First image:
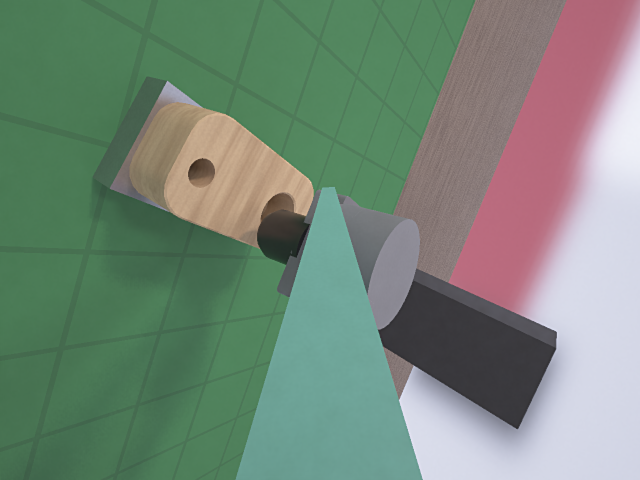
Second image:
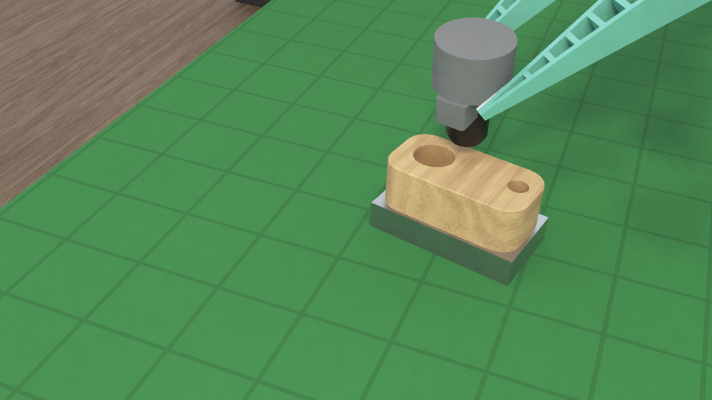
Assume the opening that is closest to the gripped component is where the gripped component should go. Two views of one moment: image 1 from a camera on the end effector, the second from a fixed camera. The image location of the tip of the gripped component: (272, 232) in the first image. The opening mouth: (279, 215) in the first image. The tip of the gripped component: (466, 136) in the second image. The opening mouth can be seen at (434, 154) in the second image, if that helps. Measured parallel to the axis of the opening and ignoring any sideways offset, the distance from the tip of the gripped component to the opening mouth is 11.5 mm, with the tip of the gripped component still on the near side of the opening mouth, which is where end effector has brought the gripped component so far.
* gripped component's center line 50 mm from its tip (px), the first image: (381, 269)
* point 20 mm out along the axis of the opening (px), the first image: (311, 231)
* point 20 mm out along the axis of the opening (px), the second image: (438, 120)
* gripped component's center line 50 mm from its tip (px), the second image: (474, 48)
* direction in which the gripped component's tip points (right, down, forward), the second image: [0.02, 0.75, 0.67]
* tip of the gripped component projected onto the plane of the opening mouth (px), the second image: (463, 156)
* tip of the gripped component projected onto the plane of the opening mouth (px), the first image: (253, 222)
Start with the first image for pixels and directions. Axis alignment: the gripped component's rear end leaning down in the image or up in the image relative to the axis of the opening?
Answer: up
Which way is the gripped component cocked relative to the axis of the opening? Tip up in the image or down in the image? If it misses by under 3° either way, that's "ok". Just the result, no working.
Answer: down
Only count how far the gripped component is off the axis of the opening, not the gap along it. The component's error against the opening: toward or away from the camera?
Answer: Toward
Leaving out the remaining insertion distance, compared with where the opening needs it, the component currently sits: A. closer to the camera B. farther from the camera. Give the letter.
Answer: A
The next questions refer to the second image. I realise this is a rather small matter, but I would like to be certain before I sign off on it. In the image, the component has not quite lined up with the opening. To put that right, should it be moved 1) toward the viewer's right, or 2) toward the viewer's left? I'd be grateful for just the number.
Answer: 2
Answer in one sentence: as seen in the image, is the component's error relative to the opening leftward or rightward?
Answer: Its error is rightward.
